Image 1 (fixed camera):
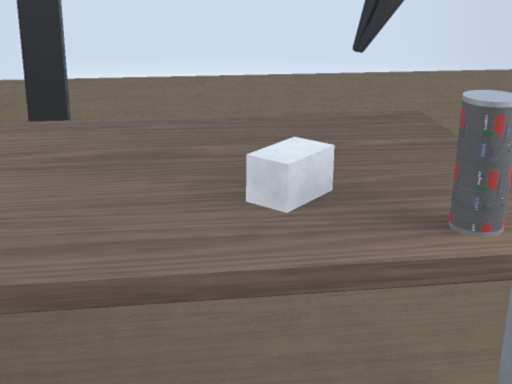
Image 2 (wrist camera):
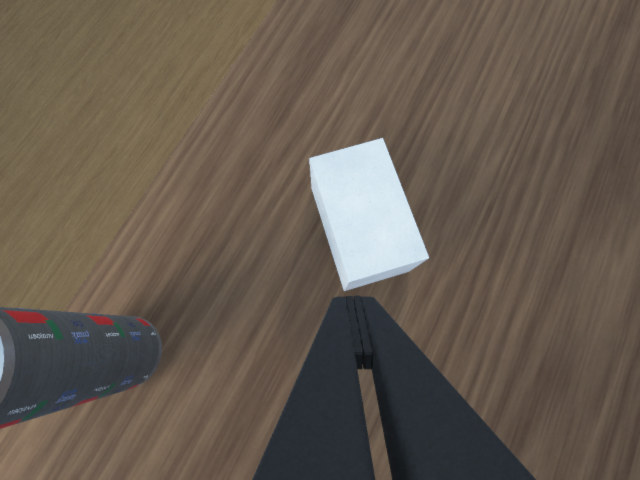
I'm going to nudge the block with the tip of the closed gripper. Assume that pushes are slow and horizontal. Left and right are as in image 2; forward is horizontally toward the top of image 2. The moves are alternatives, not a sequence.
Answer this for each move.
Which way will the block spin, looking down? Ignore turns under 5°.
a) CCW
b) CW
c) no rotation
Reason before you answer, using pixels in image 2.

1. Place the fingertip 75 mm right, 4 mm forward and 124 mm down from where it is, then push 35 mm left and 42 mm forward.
Center of mass: (362, 218)
Path: (447, 310) to (392, 250)
Looking along the push, its line passes 2 mm left of the center of mass.
That leaves almost no lever to turn it.
Answer: c

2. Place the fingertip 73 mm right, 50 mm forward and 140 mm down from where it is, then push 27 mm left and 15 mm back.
Center of mass: (362, 218)
Path: (431, 250) to (397, 269)
Looking along the push, its line passes 45 mm left of the center of mass.
Pushing on the left turns it clockwise.
Answer: b

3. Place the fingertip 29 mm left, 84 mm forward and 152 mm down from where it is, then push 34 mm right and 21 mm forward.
Center of mass: (362, 218)
Path: (299, 212) to (341, 188)
Looking along the push, its line passes 36 mm left of the center of mass.
Pushing on the left turns it clockwise.
Answer: b
